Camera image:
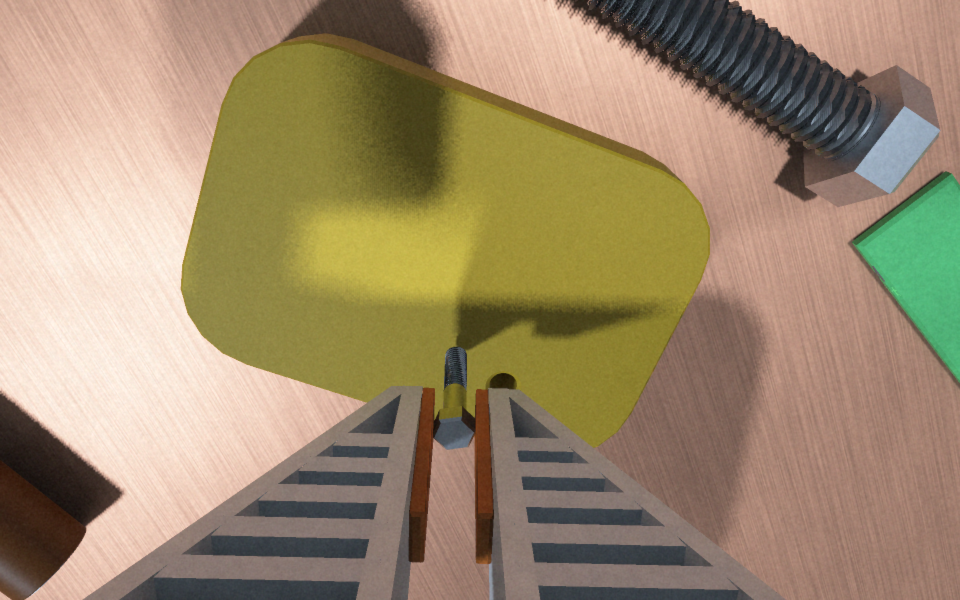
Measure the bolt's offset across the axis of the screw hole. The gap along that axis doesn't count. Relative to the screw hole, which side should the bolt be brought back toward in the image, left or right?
Right

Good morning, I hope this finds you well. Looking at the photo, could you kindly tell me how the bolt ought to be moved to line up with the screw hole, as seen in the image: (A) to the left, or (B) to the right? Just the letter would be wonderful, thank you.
B

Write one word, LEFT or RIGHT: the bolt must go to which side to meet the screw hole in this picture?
RIGHT

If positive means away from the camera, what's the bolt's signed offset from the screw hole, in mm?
-6.4 mm

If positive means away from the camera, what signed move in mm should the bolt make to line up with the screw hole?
+6.4 mm

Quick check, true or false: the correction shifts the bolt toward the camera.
False

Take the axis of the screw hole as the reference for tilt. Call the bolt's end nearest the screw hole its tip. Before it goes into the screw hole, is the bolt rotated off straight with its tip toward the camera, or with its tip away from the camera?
It's rotated with its tip toward the camera.
